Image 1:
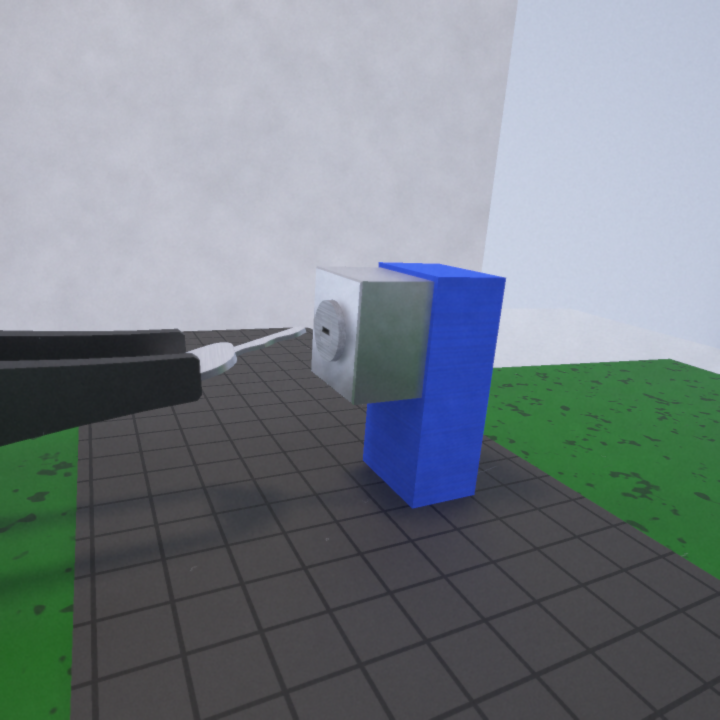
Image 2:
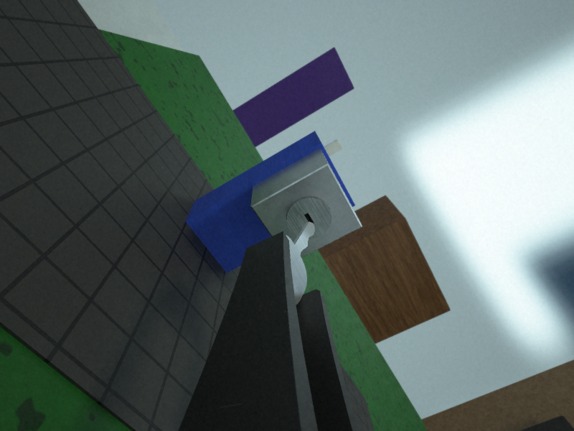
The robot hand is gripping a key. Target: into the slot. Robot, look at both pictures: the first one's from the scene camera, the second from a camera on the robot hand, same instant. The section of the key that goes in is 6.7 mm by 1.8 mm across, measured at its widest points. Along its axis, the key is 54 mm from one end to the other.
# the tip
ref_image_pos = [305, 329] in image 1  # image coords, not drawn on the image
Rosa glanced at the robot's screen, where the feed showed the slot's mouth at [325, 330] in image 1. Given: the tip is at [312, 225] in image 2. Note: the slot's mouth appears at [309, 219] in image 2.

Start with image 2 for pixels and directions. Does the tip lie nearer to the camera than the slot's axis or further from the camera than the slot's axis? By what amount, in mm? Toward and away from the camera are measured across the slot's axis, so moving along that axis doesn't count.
nearer, 0.5 mm
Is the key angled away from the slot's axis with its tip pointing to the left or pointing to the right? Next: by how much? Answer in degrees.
right, 21 degrees
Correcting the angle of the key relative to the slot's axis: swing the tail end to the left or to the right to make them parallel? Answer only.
right
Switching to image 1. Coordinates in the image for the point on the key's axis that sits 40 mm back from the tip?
[201, 363]
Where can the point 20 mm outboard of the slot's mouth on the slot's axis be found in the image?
[276, 332]
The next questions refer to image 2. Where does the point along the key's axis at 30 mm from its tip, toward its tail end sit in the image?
[293, 255]
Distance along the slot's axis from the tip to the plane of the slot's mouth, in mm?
8.5 mm
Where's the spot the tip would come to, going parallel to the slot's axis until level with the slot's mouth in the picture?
[310, 217]
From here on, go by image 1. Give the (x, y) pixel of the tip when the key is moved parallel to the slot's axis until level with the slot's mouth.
[325, 328]
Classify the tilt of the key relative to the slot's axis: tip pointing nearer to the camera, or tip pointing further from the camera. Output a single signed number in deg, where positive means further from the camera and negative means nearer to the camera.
-15
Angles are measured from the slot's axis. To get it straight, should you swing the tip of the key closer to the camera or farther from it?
farther
